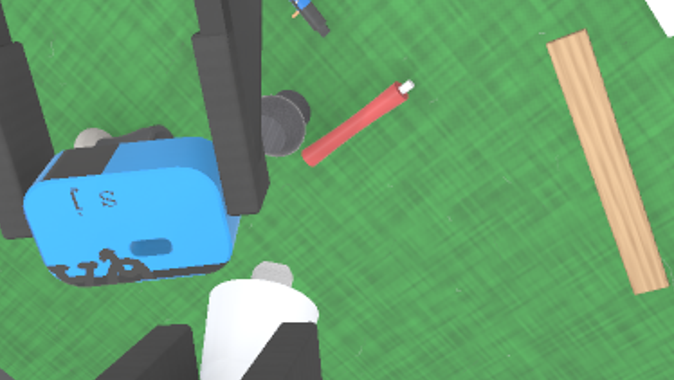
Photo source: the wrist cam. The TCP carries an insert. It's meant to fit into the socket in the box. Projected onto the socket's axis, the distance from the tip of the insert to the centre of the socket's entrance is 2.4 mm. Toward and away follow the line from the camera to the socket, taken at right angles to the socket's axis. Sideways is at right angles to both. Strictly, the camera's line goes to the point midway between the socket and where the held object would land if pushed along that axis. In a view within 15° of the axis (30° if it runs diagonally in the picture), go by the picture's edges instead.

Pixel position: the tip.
(275, 267)
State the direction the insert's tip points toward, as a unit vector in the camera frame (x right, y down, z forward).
[0.03, -0.70, 0.71]
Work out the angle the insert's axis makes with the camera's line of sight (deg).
43.1°
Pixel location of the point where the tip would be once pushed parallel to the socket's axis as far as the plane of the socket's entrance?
(276, 261)
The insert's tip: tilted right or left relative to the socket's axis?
right
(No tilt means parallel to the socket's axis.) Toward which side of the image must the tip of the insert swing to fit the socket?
Left
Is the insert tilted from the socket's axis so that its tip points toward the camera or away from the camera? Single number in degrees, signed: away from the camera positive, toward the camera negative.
-12.7
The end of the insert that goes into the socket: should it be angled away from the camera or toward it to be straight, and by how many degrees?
Away from the camera, 12.7°
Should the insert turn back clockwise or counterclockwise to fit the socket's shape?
counterclockwise
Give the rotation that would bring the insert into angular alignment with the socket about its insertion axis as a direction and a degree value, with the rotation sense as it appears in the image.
anticlockwise 16.1 deg
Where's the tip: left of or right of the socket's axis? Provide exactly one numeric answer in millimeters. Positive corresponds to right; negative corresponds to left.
+24.0
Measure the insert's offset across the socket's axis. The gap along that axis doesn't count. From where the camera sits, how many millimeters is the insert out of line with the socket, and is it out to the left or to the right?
24.0 mm, to the right
